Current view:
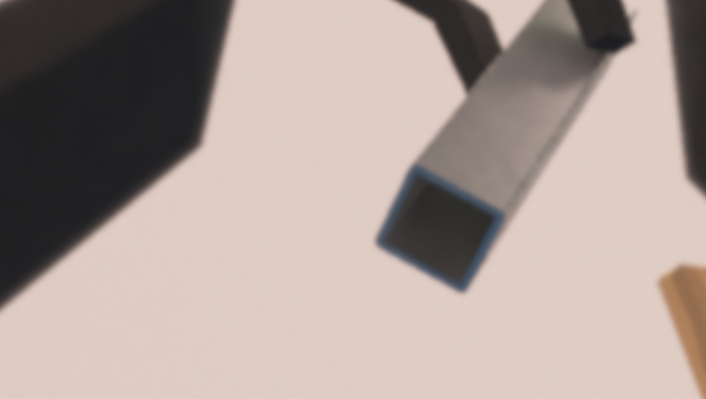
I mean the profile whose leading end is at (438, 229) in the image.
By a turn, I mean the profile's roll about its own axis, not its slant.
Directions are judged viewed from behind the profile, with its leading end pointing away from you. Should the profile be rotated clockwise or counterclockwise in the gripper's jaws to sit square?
Counterclockwise
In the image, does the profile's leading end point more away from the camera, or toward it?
Toward
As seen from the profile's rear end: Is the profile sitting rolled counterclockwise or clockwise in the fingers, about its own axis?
Clockwise
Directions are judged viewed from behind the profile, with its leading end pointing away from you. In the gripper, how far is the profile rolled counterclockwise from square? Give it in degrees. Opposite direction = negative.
-29
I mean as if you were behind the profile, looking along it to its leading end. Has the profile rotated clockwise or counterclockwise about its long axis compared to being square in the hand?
Clockwise
